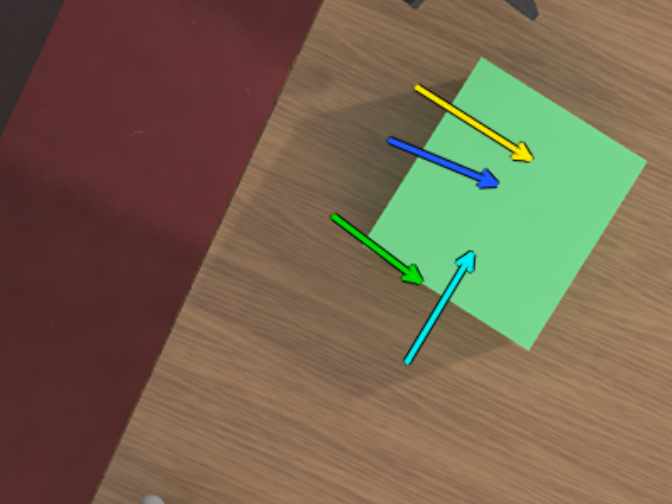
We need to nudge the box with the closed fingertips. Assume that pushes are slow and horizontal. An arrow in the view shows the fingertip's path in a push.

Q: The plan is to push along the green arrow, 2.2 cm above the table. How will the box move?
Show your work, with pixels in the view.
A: The push goes from (333, 216) to (419, 280).
In the view, it goes mostly right.
The center of mass is at (500, 205).
The push's line passes below the center of mass.
Pushing right, below the center of mass, turns it counterclockwise.
Answer: It slides, and turns counterclockwise by about 20° (seen from above).
